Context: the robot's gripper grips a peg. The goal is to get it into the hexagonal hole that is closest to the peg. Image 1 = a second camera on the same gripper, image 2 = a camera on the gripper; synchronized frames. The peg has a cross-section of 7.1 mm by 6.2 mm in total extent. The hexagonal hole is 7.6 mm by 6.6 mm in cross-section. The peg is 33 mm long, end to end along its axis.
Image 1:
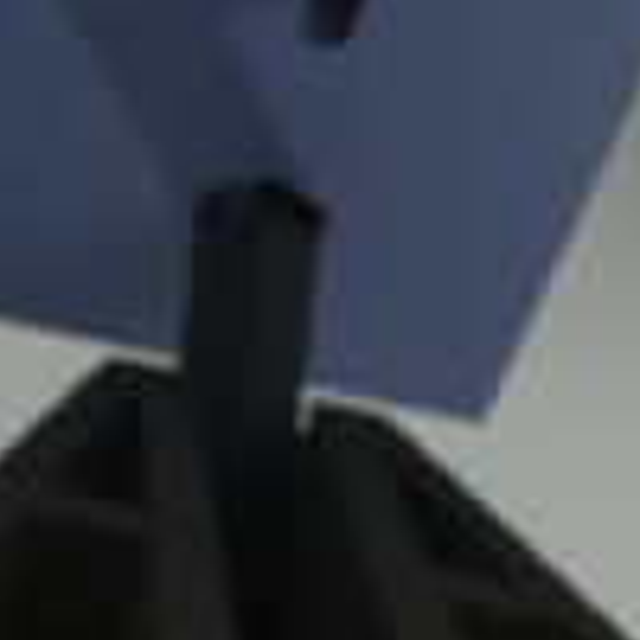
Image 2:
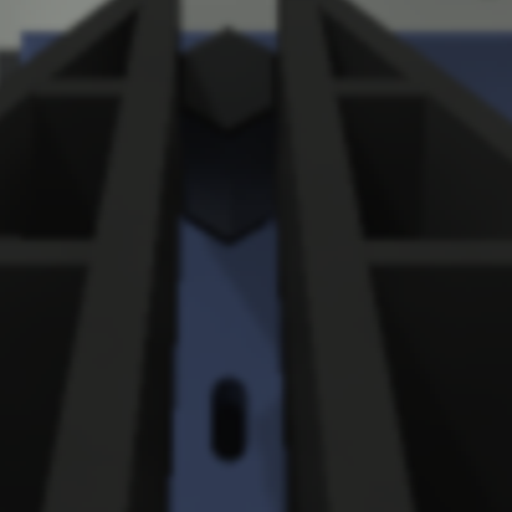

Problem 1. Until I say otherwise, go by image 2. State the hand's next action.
It's lined up and straight, so guide it straight in.
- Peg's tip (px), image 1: [255, 243]
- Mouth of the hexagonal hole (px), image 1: [259, 224]
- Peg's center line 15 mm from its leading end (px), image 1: [227, 471]
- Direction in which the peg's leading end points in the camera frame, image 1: [0.10, -0.81, 0.57]
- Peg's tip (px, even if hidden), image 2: [230, 192]
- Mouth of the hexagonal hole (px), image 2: [229, 196]
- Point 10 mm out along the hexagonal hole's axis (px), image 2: [229, 167]
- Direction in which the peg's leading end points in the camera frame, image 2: [0.01, 0.22, 0.98]
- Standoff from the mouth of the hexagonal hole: 1 mm
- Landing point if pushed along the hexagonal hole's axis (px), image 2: [230, 195]
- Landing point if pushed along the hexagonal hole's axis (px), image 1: [257, 224]
